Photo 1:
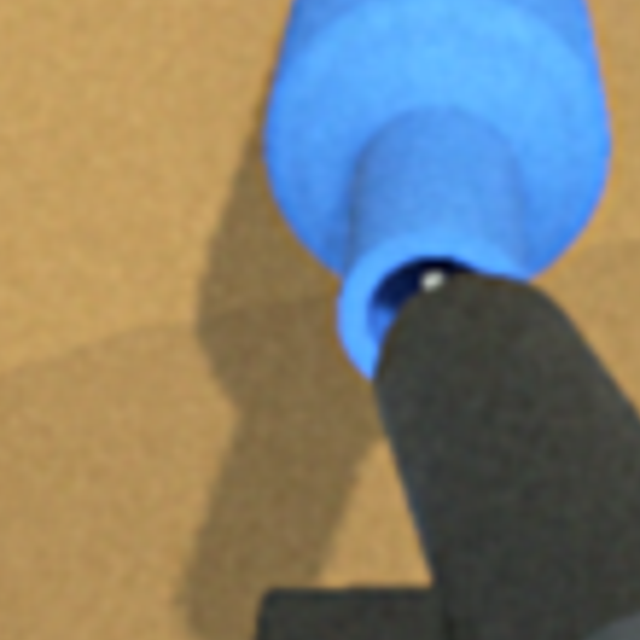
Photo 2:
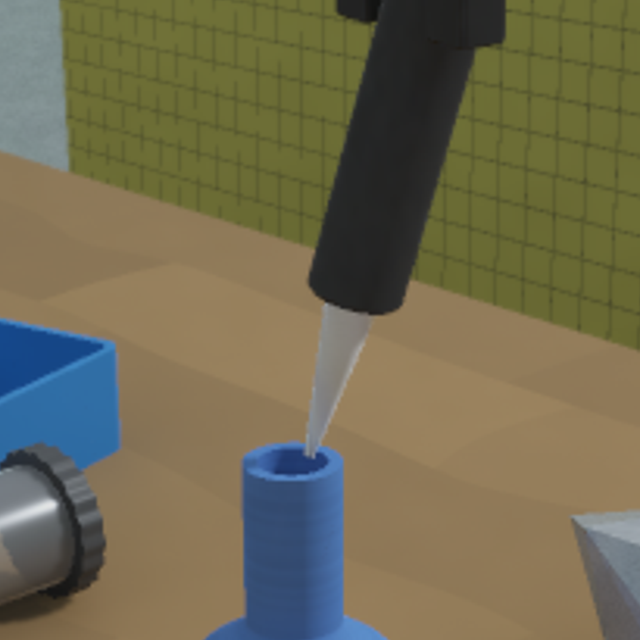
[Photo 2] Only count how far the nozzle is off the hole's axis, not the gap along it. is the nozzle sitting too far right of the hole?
yes

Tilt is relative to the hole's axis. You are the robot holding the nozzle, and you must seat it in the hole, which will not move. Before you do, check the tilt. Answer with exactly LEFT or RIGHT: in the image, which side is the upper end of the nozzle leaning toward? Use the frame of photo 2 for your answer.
RIGHT

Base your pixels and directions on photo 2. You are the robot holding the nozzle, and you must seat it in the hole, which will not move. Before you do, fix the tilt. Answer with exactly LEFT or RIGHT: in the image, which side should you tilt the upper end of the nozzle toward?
LEFT

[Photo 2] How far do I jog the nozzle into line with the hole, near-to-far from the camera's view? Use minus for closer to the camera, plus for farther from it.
-1.6 mm

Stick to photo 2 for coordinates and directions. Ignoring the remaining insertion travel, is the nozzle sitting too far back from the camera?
Yes.
